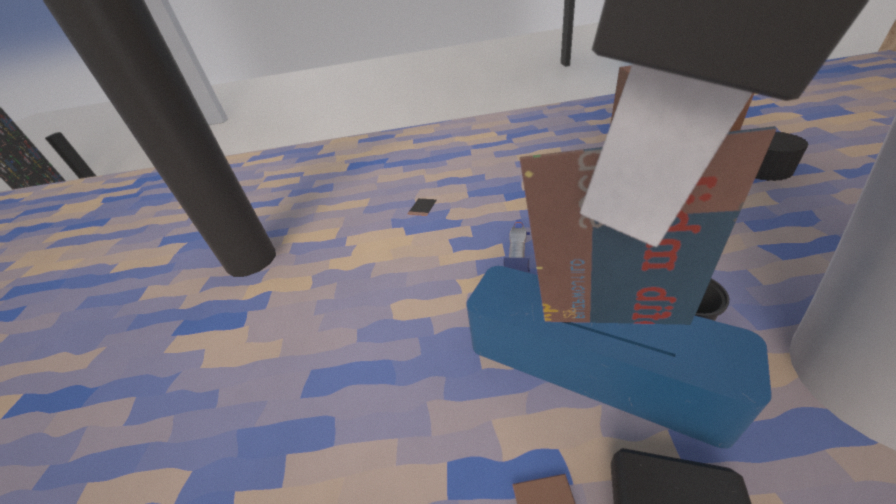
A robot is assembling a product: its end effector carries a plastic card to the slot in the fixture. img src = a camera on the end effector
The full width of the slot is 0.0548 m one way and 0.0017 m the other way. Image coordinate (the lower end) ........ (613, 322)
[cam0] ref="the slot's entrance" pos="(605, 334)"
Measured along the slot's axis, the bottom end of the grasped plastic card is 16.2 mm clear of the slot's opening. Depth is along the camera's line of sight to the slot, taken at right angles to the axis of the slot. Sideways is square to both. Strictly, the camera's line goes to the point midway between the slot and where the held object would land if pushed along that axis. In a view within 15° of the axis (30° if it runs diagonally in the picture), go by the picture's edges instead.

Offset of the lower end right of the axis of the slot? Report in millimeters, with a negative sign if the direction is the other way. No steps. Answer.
2
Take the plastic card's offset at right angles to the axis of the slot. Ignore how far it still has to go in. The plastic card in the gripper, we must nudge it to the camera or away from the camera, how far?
Away from the camera, 6 mm.
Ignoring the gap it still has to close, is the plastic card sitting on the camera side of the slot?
Yes
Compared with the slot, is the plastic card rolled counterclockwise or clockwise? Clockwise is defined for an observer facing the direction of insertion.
counterclockwise
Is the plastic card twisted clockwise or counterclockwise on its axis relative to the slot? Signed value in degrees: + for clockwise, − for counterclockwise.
-17
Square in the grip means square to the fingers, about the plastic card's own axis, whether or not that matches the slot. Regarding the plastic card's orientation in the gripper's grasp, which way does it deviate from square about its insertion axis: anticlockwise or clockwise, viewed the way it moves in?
Anticlockwise
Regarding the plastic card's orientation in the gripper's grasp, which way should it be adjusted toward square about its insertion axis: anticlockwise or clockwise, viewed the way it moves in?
Clockwise
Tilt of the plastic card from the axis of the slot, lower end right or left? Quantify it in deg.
right, 3°
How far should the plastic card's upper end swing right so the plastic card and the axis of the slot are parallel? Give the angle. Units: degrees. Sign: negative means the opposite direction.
3
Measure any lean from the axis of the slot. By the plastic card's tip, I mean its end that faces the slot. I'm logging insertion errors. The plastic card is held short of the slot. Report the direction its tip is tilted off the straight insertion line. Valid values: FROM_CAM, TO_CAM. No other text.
FROM_CAM
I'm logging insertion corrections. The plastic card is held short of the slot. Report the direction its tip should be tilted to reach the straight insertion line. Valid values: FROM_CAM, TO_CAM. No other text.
TO_CAM
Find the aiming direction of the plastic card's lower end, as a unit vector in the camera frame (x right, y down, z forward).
[0.27, 0.63, 0.73]
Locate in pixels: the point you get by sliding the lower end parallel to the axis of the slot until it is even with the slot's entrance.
(607, 346)
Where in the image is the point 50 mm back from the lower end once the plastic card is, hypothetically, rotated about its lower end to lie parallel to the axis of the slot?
(638, 221)
